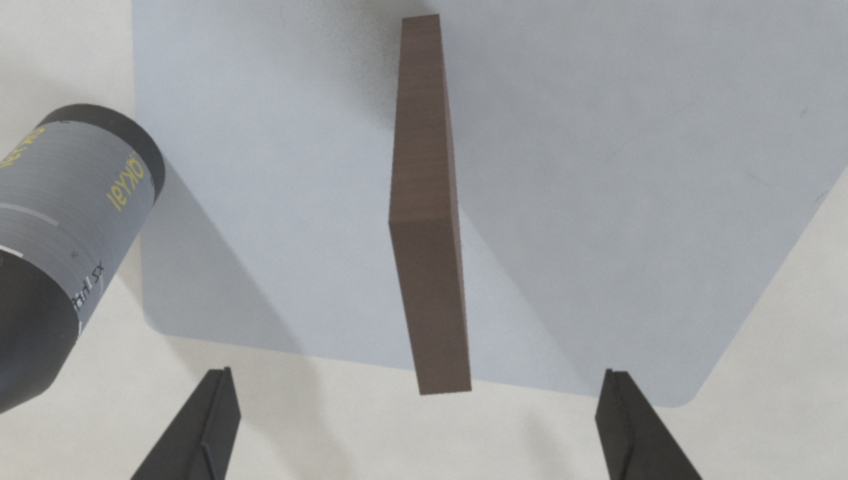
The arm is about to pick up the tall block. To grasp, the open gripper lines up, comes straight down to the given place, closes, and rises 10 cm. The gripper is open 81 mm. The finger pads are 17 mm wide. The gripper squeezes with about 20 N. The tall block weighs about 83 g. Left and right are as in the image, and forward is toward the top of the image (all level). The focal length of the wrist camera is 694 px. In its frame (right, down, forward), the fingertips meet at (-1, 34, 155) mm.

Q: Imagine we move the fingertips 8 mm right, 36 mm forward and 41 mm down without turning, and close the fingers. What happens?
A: It's held firmly, and lifts cleanly.

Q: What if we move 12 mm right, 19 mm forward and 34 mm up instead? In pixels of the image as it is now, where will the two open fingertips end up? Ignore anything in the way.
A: (244, 470) and (729, 472)

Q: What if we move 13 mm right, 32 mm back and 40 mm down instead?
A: (327, 359) and (600, 360)

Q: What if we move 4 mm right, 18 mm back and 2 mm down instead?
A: (265, 434) and (601, 435)

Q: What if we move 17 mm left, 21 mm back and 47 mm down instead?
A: (226, 316) and (500, 317)

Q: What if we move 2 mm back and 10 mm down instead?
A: (247, 365) and (589, 366)

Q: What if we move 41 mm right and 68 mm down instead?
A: (420, 217) and (688, 219)

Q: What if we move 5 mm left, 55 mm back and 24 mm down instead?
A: (266, 455) and (538, 456)
